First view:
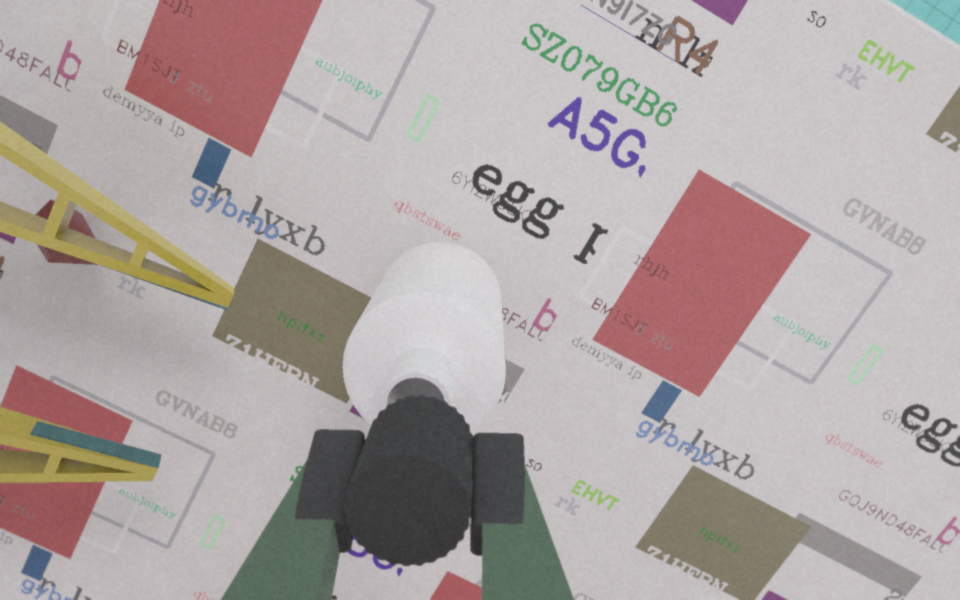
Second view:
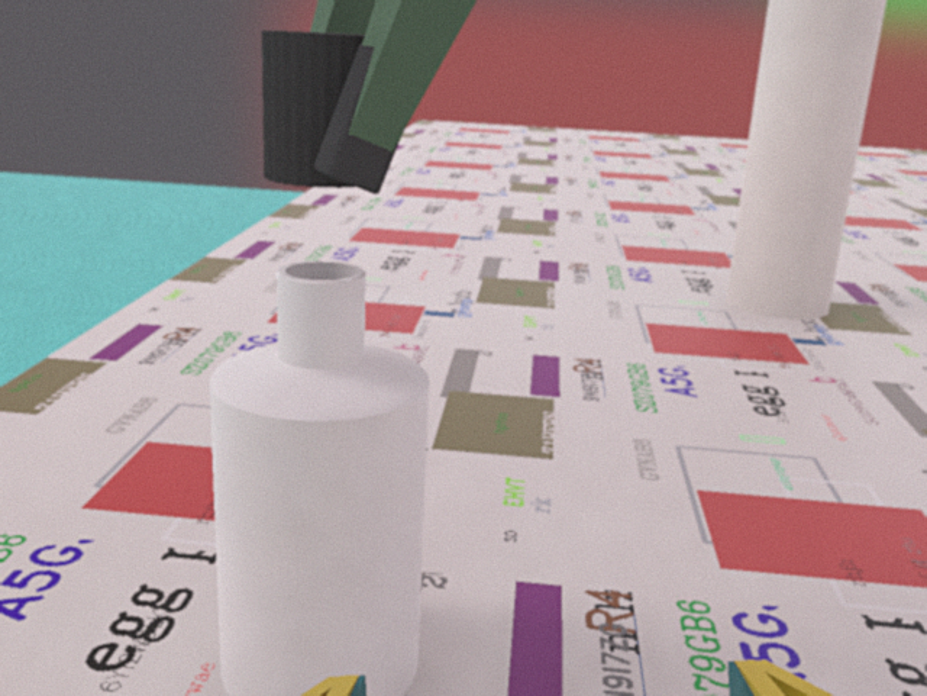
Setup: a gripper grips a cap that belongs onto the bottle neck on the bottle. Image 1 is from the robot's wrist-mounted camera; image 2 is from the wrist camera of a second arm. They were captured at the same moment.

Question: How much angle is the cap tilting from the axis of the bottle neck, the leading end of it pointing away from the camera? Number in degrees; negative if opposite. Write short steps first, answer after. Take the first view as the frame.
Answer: Leading end at [420, 444]
20 mm back along its center line: [411, 491]
If it were straight, that would be at [411, 491]
The difference has a component of 0.0 px away from the camera
At about 4.58 px/mm, that's 0.0 / 4.58 = 0.0 mm
Its rear end leans asin(0.0 / 20) = 0° that way
Answer: 0
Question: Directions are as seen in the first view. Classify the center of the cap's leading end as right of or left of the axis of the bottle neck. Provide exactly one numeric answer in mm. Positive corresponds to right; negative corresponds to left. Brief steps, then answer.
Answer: Leading end at [420, 444], bottle neck at [416, 405]
Gap along the axis ≈ 18.0 mm
Pushed straight on, it lands at [427, 410]
Its miss has a component of 12.2 px right
Scale that way ≈ 4.1 px/mm
Offset = 12.2 / 4.1 = 3.0 mm
Answer: 3.0
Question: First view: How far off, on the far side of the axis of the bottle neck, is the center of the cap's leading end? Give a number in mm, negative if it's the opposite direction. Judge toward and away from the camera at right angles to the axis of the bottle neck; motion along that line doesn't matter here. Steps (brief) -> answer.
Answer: The first view: leading end at [420, 444], bottle neck at [416, 405]
The second view: leading end at [325, 177], bottle neck at [321, 270]
Let g be the gap along the axis, d the offset away from the first view's camera, and s the offset to the right in the first view
s ≈ 3.0 mm
In the first view it looks 8.1 mm out along the axis: 0.42 g + 0.91 d - 0.02 s = 8.1
In the second view it looks 18.2 mm out along the axis: 0.97 g + 0.01 d + 0.25 s = 18.2
Solving: g = 18.0 mm, d = 0.7 mm
Answer: 0.7
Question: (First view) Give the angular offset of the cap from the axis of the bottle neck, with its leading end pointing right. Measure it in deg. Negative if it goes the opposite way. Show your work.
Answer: Leading end at [420, 444]
20 mm back along its center line: [411, 491]
If it were straight, that would be at [411, 491]
The difference has a component of 0.0 px right
At about 5.16 px/mm, that's 0.0 / 5.16 = 0.0 mm
Its rear end leans asin(0.0 / 20) = 0° that way
Answer: 0
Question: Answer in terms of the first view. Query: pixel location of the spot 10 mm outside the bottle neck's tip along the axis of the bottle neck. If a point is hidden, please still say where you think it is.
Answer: [411, 422]
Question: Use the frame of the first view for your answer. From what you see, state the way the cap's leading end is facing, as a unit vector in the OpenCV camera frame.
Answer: [0.02, -0.27, 0.96]
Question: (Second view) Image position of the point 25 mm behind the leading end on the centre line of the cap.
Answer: [325, 44]
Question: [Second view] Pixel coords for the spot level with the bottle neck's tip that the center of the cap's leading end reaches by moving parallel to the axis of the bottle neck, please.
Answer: [324, 267]
